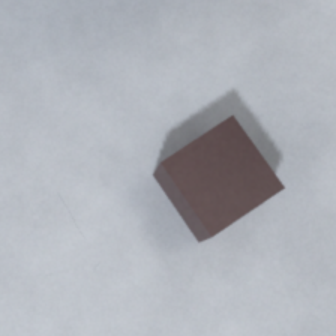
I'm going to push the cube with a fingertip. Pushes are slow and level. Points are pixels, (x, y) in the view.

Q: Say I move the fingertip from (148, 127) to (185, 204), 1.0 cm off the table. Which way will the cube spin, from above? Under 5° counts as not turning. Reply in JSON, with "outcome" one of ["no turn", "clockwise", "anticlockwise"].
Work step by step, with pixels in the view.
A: In the view, it goes mostly down.
The center of mass is at (215, 181).
The push's line passes left of the center of mass.
Pushing down, left of the center of mass, turns it counterclockwise.
Answer: {"outcome": "anticlockwise"}
